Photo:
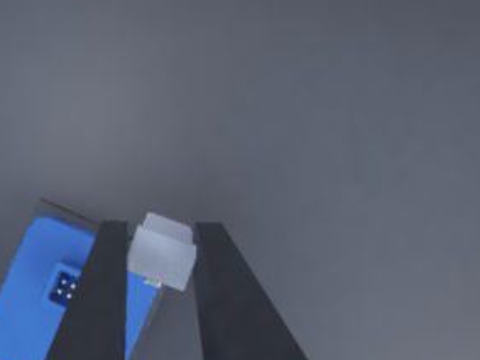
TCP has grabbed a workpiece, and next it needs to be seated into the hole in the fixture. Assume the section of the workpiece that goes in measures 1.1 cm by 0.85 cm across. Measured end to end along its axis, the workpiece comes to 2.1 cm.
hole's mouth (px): (71, 292)
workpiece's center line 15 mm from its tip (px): (161, 251)
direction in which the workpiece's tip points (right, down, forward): [0.12, -0.06, 0.99]

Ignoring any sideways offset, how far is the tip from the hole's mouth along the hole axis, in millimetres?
Hard to tell when looking along the axis: about 8 to 22 mm. A look from the side would help.
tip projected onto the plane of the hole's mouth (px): (163, 232)
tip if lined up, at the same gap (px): (58, 305)
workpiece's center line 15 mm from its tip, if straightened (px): (165, 239)

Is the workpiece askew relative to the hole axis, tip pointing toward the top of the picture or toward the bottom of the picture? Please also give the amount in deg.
9 degrees up

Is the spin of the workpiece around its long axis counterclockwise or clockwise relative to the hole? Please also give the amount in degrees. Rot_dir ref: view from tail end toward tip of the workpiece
4 degrees counterclockwise

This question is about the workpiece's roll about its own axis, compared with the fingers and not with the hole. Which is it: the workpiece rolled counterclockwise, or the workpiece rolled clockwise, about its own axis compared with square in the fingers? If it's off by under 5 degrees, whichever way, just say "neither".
clockwise

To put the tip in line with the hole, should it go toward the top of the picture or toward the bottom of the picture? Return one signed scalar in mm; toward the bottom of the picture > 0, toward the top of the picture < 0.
16.6

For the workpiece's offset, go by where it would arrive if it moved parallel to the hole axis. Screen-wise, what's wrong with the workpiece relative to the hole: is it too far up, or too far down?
It's too far up on the screen.
